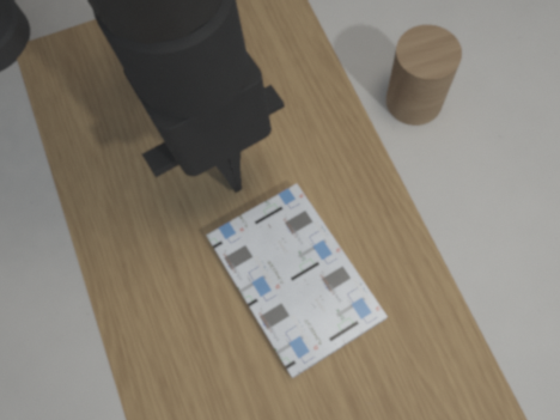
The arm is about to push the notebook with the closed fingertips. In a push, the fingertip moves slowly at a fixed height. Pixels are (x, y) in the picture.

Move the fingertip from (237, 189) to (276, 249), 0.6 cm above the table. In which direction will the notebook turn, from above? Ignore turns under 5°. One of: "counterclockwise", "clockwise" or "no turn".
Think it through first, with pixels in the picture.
In the picture, it goes mostly down.
The center of mass is at (295, 276).
The push's line passes through the center of mass.
Pushing down, through the center of mass, slides it with almost no turn.
Answer: no turn
